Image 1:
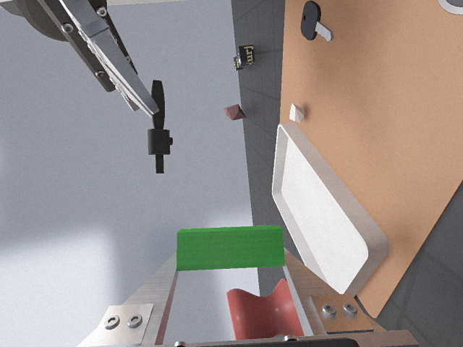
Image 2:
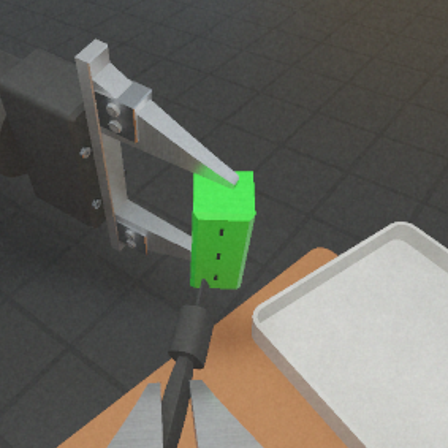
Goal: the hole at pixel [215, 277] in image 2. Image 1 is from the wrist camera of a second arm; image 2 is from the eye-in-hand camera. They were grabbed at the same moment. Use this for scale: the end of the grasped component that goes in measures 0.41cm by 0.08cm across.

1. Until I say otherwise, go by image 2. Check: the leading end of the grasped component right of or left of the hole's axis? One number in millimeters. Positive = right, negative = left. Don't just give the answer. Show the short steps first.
Tip at (206, 282), hole at (215, 277)
Gap along the axis ≈ 29.6 mm
Pushed straight in, it lands at (206, 198)
Its miss has a component of 9.0 px left
Scale that way ≈ 2.81 px/mm
Offset = 9.0 / 2.81 = 3.2 mm
Answer: -3.2

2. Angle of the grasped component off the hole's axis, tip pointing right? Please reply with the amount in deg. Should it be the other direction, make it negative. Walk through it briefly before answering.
Tip at (206, 282)
30 mm back along its center line: (179, 385)
If it were straight, that would be at (205, 389)
The difference has a component of 25.3 px left
At about 3.97 px/mm, that's 25.3 / 3.97 = 6.4 mm
Its back end leans asin(6.4 / 30) = 12° that way, so its tip points right
Answer: 12

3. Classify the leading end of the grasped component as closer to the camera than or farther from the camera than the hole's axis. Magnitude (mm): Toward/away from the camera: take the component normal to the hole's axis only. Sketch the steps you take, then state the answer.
Image 2: tip at (206, 282), hole at (215, 277)
Image 1: tip at (160, 173), hole at (257, 226)
Let g be the gap along the axis, d the offset away from image 2's camera, and s the offset to the right in image 2
s ≈ -3.2 mm
In image 2 it looks 1.4 mm out along the axis: 0.88 g + 0.47 d = 1.4
In image 1 it looks -51.2 mm across the axis (right is positive): 0.98 d - 0.18 s = -51.2
Solving: g = 29.8 mm, d = -52.8 mm
Answer: closer, 52.8 mm
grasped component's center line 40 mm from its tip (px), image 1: (157, 99)
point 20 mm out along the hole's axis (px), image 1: (256, 189)
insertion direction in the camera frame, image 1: [0.03, 0.98, -0.20]
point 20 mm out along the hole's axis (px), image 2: (215, 324)
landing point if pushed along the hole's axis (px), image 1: (158, 229)
